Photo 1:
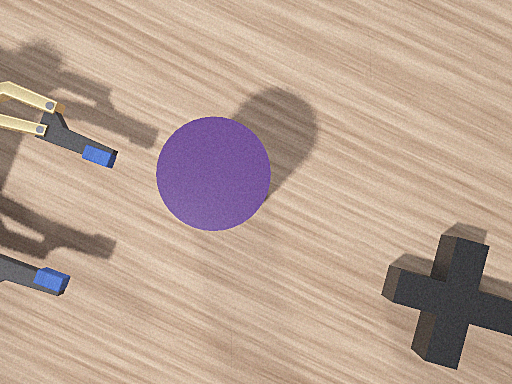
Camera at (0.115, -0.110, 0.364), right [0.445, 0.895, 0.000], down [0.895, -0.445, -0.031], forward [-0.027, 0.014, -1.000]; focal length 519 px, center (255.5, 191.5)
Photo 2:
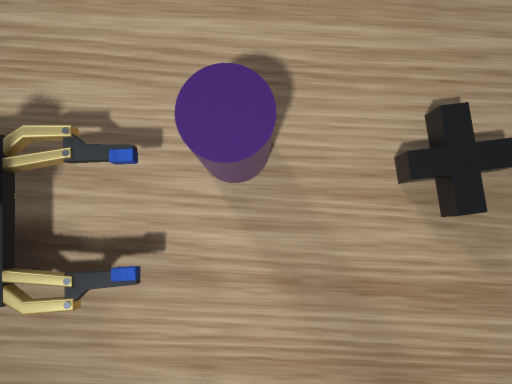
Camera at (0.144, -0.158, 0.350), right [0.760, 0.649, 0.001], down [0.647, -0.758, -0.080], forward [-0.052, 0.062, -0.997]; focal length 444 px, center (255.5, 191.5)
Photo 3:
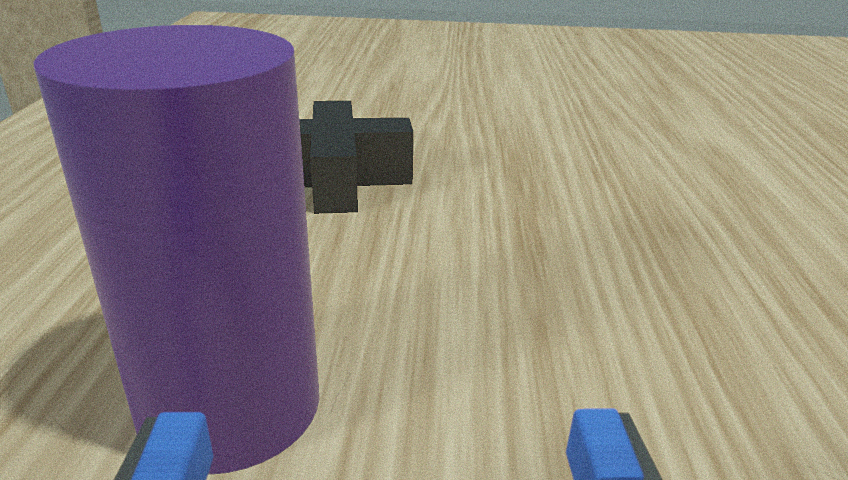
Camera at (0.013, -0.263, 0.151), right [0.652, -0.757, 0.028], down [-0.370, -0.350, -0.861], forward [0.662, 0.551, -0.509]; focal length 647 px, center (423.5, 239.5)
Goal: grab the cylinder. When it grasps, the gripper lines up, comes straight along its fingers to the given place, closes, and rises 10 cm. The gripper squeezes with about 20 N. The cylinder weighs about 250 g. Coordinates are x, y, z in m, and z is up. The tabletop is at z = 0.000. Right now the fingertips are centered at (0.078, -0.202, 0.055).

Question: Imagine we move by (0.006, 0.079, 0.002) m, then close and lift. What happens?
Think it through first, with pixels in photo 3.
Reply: Open fingertips: (55, 261) and (320, 261)
Their height above the table: 0.057 m
Way in: clear.
The fingers overlap it by 0.022 m from their tips.
Width at the pads: 0.053 m
Once gripped, the pads press on it about 15° from head-on.
Weight: about 250 g
Center of mass: (205, 254)
The pads can hold that.
Answer: It's held firmly, and lifts cleanly.

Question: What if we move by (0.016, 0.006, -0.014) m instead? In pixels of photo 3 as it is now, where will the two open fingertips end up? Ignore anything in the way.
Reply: (268, 424) and (575, 420)

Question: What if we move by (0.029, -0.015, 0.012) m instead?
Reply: (375, 346) and (717, 345)
